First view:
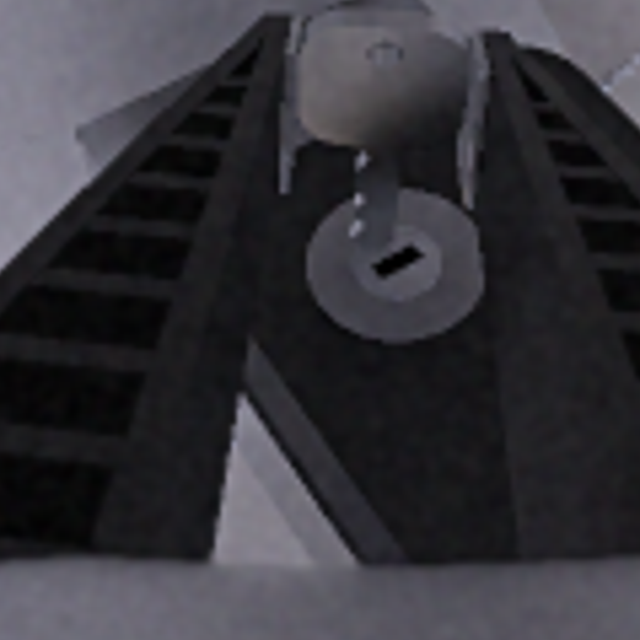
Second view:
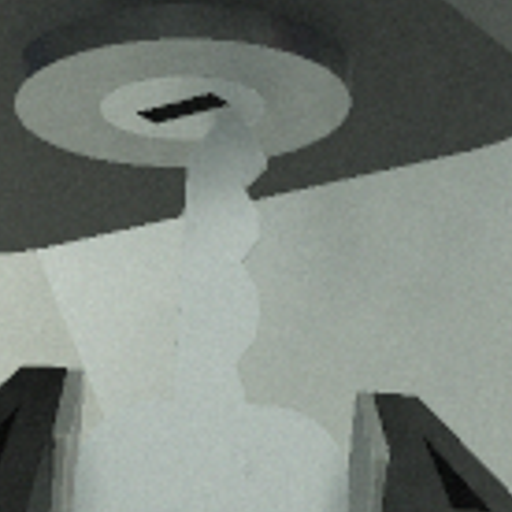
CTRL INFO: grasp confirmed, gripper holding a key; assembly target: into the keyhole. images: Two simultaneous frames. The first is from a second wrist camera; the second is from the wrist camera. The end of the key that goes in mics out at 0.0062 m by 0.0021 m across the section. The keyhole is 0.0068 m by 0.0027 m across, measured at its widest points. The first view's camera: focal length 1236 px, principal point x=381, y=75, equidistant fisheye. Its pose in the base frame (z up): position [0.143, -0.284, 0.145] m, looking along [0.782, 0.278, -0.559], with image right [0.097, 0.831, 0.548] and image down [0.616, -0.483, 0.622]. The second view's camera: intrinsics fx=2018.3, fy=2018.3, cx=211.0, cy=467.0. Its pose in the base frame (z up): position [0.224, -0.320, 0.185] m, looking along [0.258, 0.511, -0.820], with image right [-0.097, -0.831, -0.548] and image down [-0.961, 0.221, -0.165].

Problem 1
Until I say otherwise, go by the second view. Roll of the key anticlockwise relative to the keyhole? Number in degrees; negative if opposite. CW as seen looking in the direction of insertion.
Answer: -36

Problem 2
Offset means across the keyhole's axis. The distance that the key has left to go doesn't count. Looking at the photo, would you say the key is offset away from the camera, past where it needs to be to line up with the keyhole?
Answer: Yes

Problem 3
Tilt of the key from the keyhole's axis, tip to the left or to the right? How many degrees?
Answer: 4° right

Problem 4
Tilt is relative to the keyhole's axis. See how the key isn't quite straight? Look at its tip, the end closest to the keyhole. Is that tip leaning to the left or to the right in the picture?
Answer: Right

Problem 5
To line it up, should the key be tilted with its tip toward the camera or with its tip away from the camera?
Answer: Tilt it 4° with its tip away from the camera.

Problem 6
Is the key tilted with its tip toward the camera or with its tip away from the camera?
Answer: It's tilted 4° with its tip toward the camera.

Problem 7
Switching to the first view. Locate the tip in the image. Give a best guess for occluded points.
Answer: x=371, y=244

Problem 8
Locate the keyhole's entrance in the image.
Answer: x=397, y=261

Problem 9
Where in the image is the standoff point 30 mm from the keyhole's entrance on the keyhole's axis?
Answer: x=396, y=121

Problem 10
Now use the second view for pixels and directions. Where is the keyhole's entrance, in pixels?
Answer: x=183, y=108

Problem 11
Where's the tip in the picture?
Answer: x=230, y=124

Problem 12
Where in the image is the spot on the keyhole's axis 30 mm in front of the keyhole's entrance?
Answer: x=187, y=507

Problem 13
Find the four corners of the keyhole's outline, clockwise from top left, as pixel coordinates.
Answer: x=134, y=112, x=211, y=92, x=231, y=103, x=155, y=123

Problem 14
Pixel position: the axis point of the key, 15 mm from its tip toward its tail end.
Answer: x=220, y=320

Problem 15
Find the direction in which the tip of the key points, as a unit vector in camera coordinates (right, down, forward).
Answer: [0.05, -0.99, 0.14]

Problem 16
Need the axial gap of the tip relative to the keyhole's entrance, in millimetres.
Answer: 0.3

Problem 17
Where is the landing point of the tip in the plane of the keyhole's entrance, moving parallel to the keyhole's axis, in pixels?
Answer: x=230, y=121

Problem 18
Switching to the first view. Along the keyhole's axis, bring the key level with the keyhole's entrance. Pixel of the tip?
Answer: x=371, y=245
